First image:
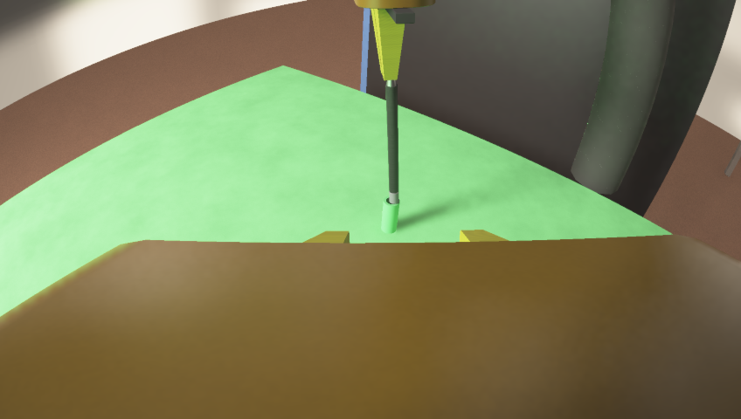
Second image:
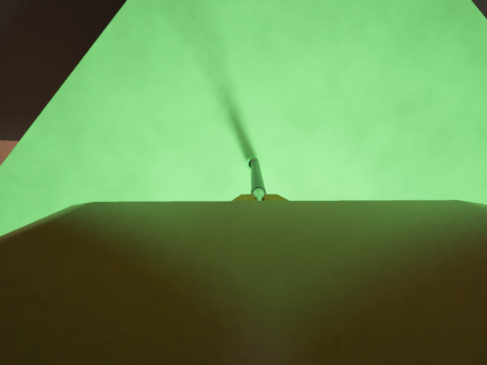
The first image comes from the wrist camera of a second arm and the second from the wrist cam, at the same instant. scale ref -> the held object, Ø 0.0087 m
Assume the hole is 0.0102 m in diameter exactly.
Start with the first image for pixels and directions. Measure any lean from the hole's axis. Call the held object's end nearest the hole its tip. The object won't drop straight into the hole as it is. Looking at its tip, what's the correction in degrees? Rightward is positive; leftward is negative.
-6°

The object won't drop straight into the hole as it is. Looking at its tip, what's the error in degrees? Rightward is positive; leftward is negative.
+6°

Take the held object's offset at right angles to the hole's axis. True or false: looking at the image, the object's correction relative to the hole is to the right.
False
